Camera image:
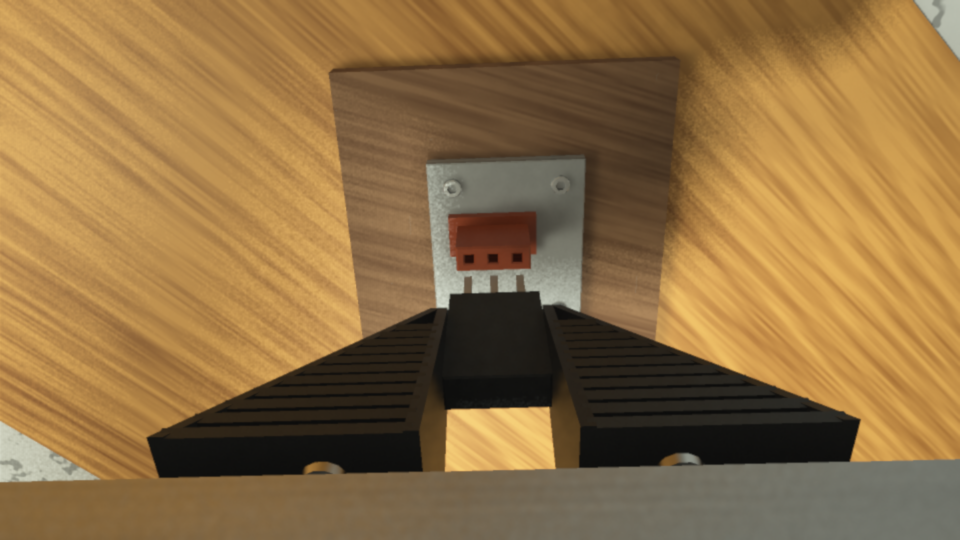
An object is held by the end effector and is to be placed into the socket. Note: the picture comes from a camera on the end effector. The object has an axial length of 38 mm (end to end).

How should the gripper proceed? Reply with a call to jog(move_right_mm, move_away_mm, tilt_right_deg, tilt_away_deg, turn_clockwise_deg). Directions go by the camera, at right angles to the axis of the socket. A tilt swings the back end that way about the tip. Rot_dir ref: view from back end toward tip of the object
jog(0.0, 0.0, 0, 0, 0)
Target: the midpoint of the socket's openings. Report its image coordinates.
x=493, y=258
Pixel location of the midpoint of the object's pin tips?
x=493, y=278
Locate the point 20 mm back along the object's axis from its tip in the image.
x=495, y=331
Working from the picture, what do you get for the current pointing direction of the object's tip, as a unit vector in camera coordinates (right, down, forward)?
[0.01, -0.44, 0.90]
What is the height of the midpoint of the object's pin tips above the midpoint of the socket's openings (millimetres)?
9.3
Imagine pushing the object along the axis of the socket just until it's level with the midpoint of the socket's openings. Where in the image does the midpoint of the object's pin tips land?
x=493, y=259
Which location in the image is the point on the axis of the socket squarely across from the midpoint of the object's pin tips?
x=494, y=278
